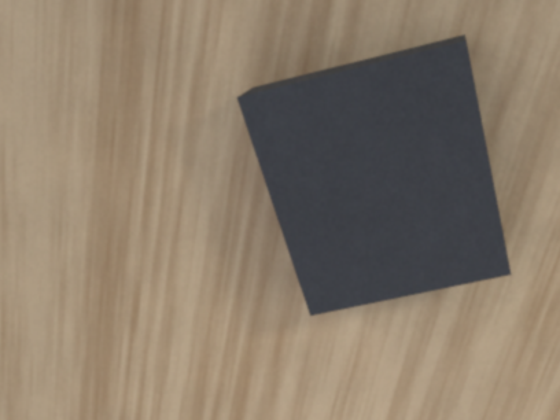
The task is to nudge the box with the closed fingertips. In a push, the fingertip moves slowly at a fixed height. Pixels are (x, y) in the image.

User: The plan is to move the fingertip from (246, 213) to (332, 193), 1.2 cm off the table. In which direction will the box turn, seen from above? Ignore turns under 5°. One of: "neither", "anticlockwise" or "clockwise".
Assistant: neither
